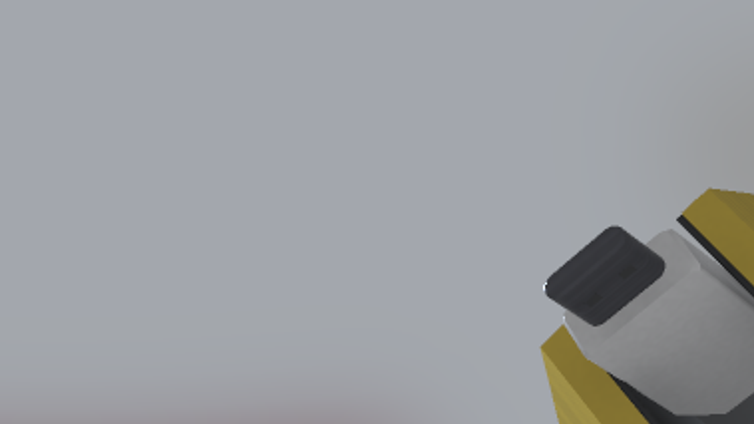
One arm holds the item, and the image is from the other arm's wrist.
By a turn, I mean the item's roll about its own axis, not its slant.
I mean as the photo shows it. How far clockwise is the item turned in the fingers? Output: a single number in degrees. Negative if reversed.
6
